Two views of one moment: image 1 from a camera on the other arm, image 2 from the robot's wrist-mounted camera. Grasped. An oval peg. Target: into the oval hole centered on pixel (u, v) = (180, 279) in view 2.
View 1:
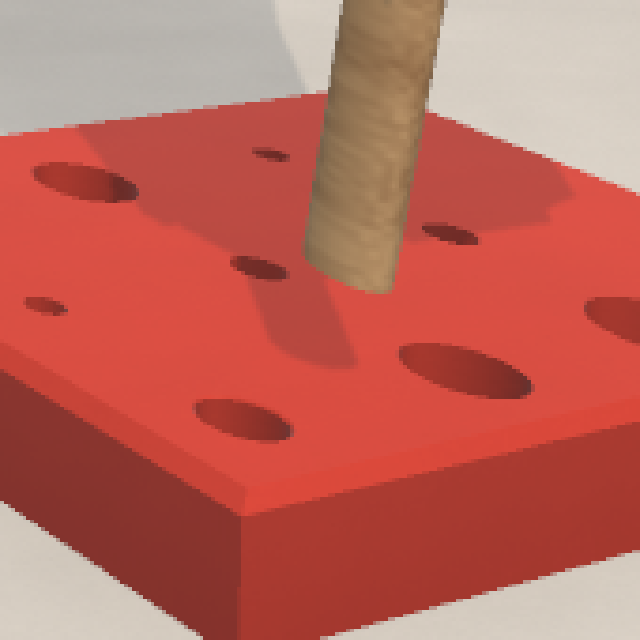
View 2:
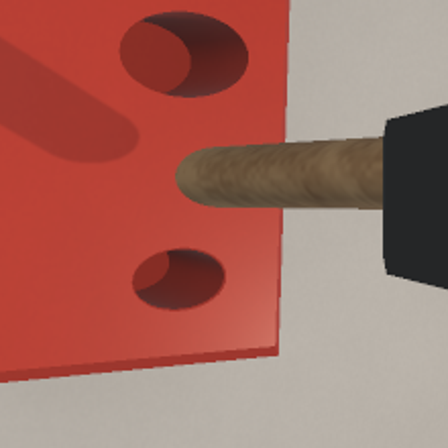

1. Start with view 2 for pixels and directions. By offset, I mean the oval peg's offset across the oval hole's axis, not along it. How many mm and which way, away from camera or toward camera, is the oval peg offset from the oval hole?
4.5 mm toward the camera.

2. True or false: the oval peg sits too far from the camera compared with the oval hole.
False

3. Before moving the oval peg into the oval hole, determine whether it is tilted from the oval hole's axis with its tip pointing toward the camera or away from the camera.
Toward

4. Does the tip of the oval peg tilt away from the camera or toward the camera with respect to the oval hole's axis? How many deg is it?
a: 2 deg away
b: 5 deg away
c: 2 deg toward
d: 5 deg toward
d

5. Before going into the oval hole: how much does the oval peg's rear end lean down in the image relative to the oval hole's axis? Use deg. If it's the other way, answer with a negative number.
-5

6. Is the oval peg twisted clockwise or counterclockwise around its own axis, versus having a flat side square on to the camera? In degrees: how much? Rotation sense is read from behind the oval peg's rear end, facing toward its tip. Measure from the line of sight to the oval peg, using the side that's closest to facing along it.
Clockwise, 2 deg
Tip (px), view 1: (347, 268)
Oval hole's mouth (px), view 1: (242, 418)
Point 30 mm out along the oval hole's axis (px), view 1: (250, 107)
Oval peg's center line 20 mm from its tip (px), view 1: (382, 65)
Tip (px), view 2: (220, 177)
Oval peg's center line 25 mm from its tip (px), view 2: (373, 173)
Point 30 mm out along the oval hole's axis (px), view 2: (318, 318)
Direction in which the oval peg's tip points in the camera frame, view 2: [-0.60, 0.00, 0.80]
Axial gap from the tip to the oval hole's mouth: 12.5 mm
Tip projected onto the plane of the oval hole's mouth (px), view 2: (169, 171)
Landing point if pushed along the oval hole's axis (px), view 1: (341, 388)

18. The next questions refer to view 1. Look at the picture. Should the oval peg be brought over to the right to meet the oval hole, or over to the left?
left

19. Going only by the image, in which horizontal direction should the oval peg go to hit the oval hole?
Leftward
